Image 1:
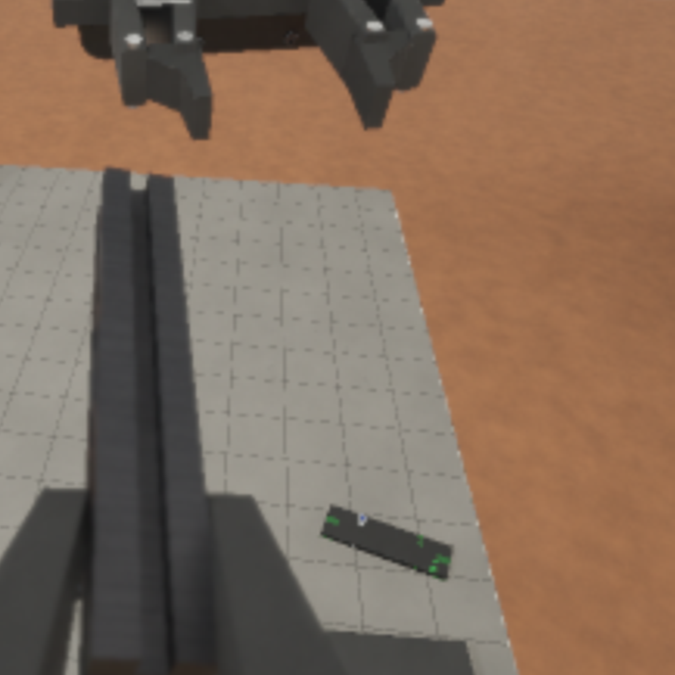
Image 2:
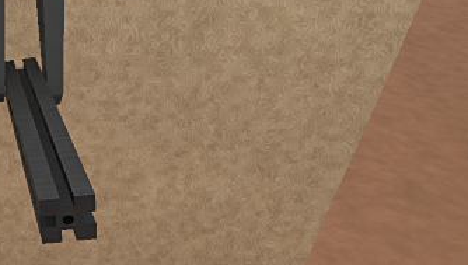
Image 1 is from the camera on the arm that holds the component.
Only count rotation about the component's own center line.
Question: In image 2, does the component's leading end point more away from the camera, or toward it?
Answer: toward
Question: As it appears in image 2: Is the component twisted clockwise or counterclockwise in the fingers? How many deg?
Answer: 10° counterclockwise
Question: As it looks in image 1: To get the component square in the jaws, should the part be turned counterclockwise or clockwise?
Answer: counterclockwise
